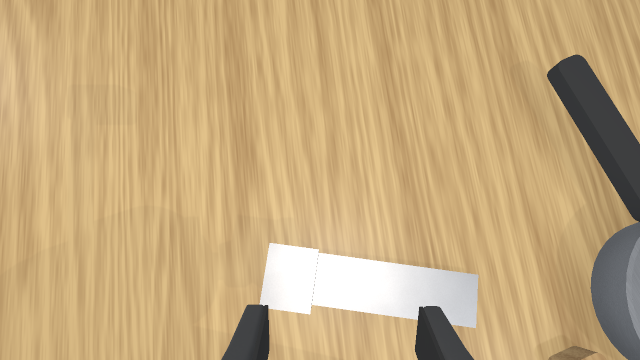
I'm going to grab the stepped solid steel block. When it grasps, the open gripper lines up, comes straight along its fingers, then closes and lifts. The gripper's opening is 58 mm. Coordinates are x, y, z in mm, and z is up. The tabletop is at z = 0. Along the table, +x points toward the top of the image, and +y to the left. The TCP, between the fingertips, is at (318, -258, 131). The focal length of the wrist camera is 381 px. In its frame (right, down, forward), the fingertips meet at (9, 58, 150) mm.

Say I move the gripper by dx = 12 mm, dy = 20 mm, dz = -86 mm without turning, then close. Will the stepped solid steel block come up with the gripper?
Yes.

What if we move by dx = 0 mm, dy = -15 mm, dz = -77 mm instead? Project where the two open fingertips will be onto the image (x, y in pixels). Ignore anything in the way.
(311, 306) and (409, 307)

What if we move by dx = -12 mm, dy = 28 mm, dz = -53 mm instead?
(227, 336) and (339, 337)

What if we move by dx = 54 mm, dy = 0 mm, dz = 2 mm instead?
(272, 191) and (411, 192)

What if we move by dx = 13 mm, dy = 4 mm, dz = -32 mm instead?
(268, 287) and (389, 289)

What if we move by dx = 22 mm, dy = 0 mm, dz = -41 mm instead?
(280, 267) and (393, 269)

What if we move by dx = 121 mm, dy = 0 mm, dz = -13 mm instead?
(279, 63) and (396, 64)
